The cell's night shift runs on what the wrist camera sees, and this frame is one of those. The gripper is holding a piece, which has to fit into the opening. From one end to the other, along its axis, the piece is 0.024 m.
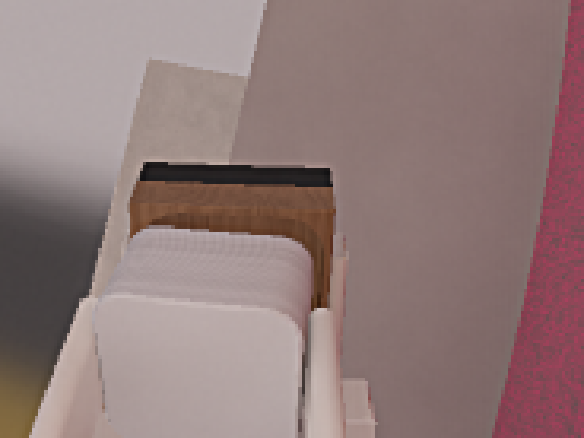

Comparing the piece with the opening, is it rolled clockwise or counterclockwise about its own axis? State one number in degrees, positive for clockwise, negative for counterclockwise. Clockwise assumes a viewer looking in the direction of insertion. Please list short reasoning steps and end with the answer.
Across its leading end, its midline runs from [136, 298] to [307, 314]
Matched to the opening, that would run from [136, 296] to [307, 315]
So it's rolled about 1° counterclockwise
So: -1

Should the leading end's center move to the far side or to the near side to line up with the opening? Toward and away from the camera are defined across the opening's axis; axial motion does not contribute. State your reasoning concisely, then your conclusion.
Leading end at [220, 306], opening at [230, 293]
Gap along the axis ≈ 28.8 mm
Pushed straight in, it lands at [229, 234]
Its miss has a component of 58.1 px to the near side
Scale that way ≈ 3.46 px/mm
Offset = 58.1 / 3.46 = 16.8 mm
So: Far side

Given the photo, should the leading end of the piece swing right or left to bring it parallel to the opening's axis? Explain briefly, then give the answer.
Leading end at [220, 306]
20 mm back along its center line: [201, 369]
If it were straight, that would be at [213, 371]
The difference has a component of 11.8 px left
At about 5.57 px/mm, that's 11.8 / 5.57 = 2.1 mm
Its back end leans asin(2.1 / 20) = 6° that way, so its leading end points right
So: Left

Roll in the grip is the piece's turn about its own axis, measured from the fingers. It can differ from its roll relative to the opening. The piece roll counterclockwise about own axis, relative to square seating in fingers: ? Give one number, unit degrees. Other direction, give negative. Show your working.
Across its leading end, its midline runs from [136, 298] to [307, 314]
Square in the fingers, that would run from [136, 296] to [307, 315]
So it's rolled about 1° counterclockwise
So: 1

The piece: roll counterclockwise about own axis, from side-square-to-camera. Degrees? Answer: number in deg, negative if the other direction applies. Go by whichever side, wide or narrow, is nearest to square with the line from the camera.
15
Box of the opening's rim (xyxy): [136, 210, 327, 363]
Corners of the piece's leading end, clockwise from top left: [130, 224], [311, 239], [304, 379], [142, 362]
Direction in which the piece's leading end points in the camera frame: [0.14, -0.31, 0.94]
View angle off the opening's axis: 35 degrees
